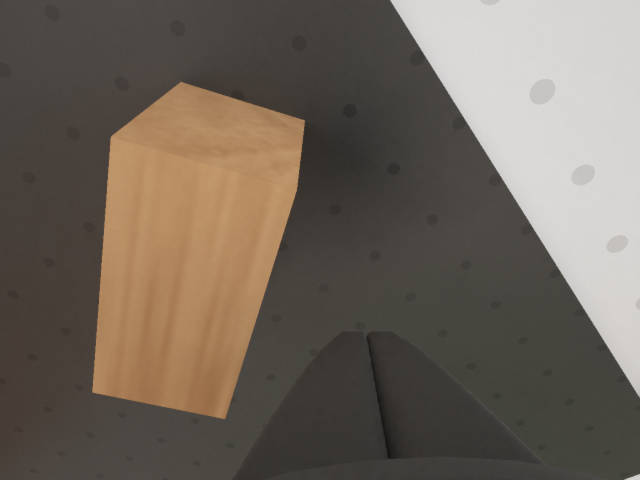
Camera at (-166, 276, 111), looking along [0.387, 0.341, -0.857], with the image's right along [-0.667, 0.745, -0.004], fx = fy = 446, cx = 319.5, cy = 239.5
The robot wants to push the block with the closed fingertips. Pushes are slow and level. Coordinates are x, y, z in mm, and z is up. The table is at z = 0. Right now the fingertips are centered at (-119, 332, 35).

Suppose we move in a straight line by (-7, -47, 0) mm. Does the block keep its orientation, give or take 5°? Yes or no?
No

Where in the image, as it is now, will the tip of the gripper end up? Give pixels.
(212, 196)
